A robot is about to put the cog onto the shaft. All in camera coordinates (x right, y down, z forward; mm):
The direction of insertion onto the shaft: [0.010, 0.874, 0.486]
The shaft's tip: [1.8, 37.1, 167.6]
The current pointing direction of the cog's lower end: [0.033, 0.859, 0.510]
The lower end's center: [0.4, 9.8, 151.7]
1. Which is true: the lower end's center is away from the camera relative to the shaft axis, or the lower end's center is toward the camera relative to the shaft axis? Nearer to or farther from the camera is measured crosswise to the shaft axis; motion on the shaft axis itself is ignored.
toward

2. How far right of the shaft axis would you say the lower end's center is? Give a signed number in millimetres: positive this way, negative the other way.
-1.1

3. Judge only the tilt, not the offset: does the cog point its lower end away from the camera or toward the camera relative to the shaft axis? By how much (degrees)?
2° away

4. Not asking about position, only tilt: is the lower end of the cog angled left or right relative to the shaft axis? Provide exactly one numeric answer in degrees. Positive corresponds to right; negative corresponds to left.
1
